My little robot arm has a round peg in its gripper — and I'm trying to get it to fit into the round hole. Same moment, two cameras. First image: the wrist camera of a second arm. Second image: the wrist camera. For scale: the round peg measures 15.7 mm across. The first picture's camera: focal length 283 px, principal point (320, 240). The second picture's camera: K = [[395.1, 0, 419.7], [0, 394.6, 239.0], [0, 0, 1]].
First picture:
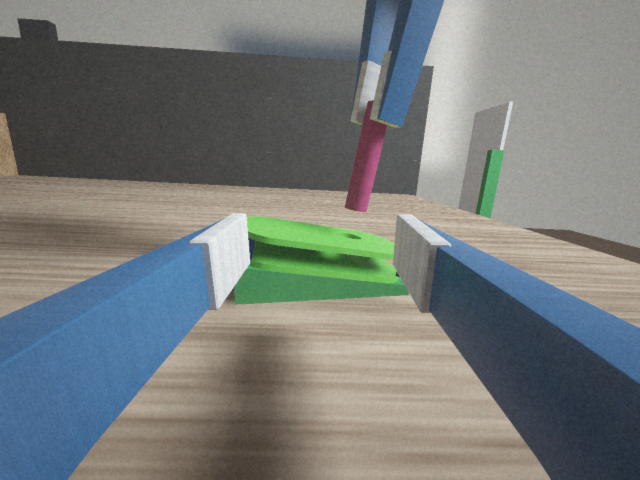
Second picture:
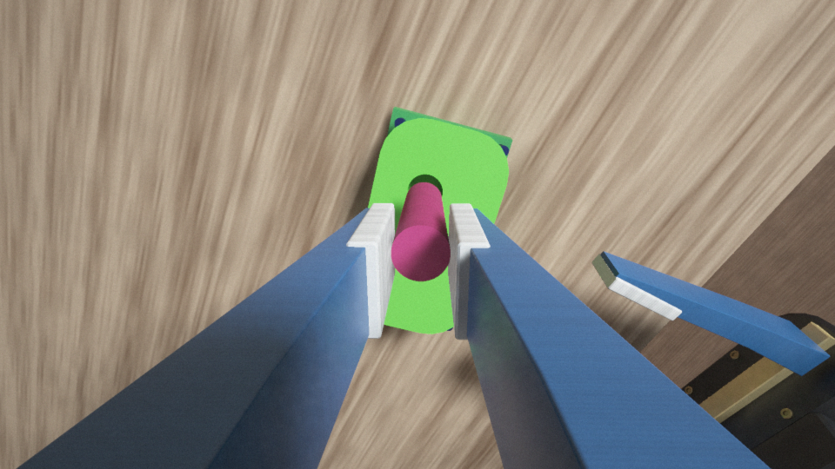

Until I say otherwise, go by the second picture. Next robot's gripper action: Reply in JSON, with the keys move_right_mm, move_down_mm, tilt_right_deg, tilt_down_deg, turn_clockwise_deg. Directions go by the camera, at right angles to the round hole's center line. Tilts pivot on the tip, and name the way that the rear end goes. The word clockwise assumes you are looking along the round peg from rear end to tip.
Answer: {"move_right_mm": 0.3, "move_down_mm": -0.1, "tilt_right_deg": 0, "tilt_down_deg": 0, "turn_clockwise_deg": 0}
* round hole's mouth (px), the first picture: (350, 235)
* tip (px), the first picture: (355, 209)
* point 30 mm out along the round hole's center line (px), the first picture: (359, 194)
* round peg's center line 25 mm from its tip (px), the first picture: (363, 173)
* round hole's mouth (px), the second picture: (425, 192)
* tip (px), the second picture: (423, 200)
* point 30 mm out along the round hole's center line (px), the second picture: (424, 205)
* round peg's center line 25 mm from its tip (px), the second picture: (423, 214)
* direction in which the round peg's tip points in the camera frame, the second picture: [0.02, -0.30, 0.95]
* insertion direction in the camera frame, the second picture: [0.02, -0.30, 0.95]
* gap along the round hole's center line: 18.9 mm
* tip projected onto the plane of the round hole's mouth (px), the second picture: (424, 192)
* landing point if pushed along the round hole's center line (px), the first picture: (349, 235)

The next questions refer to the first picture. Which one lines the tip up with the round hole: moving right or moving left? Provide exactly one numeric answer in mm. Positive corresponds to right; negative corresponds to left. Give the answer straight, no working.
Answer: 0.3
